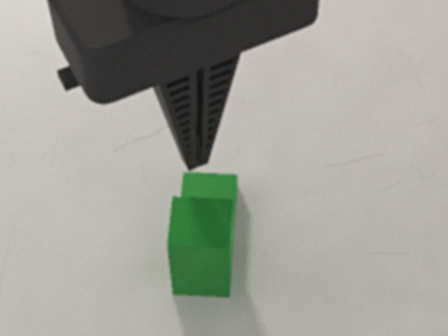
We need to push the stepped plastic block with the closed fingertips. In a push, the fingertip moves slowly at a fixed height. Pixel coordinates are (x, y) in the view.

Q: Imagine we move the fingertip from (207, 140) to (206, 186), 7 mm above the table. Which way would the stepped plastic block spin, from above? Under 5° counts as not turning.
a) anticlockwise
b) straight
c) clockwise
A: b
